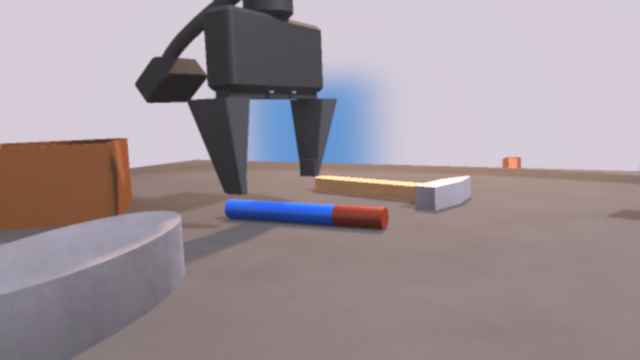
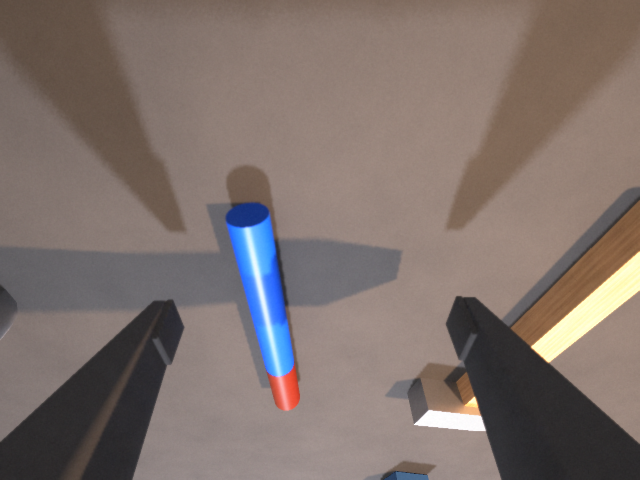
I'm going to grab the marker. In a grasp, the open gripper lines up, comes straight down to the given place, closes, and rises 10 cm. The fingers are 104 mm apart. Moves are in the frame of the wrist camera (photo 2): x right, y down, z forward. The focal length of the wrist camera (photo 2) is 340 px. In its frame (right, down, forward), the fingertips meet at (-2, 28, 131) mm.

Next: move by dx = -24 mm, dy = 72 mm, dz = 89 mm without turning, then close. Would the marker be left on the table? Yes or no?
No

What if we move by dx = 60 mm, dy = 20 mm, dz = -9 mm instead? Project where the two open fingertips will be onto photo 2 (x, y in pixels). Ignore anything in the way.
(338, 374) and (626, 369)

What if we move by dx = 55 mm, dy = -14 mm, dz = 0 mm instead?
(322, 277) and (591, 274)

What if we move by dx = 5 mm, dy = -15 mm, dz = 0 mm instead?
(191, 275) and (461, 272)
